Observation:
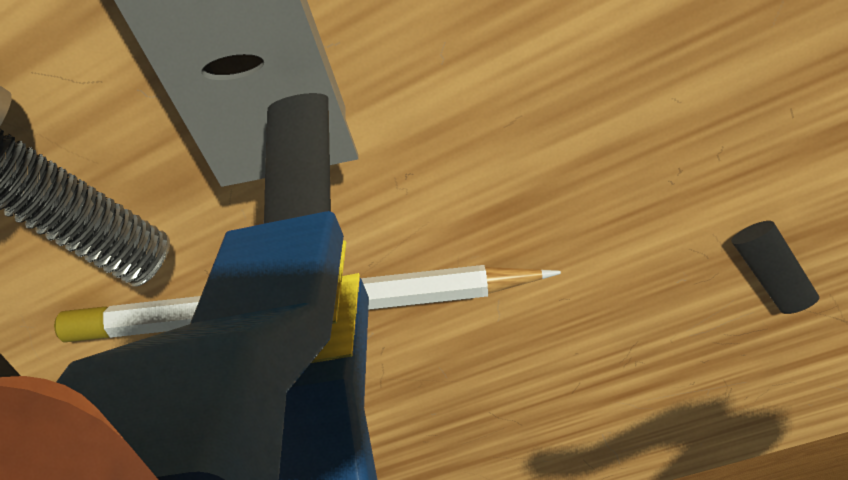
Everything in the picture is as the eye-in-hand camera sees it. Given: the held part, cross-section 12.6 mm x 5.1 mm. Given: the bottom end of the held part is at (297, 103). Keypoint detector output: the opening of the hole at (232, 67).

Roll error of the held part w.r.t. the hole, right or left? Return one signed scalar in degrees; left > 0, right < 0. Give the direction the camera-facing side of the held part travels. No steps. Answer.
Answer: 2

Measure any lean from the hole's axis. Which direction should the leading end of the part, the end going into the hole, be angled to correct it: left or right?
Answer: right

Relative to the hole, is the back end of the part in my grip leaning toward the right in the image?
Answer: Yes

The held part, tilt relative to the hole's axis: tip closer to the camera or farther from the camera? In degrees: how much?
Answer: 10° closer

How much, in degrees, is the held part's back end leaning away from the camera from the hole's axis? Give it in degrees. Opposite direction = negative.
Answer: 10

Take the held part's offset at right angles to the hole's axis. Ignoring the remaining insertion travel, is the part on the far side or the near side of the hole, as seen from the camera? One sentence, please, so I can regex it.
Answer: It is on the far side.

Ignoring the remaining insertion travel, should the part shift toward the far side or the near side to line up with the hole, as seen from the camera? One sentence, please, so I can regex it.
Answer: It should shift toward the near side.

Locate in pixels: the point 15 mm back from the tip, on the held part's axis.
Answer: (297, 164)

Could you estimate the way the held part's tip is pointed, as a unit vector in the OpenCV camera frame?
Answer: [-0.08, -0.85, 0.52]

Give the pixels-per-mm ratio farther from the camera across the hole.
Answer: 4.1

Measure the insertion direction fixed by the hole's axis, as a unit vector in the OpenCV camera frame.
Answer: [-0.07, -0.75, 0.66]

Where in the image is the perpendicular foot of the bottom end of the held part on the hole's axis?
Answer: (229, 88)

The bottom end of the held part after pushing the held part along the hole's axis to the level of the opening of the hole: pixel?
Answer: (299, 82)

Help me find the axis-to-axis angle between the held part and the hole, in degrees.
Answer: 10
